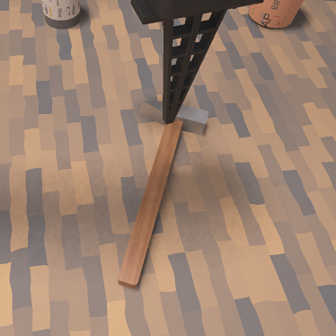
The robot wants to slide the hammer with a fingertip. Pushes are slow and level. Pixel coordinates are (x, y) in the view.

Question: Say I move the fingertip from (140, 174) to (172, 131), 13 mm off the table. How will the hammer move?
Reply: It slides, and turns counterclockwise by about 20° (seen from above).
